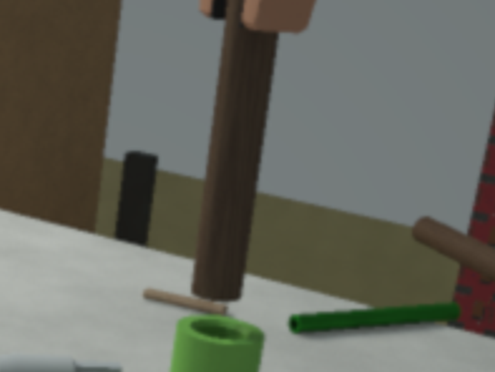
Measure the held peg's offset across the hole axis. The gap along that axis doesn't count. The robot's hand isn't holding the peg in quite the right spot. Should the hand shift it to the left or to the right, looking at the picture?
It should shift it to the right.
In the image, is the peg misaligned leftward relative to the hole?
Yes
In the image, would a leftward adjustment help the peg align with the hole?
No
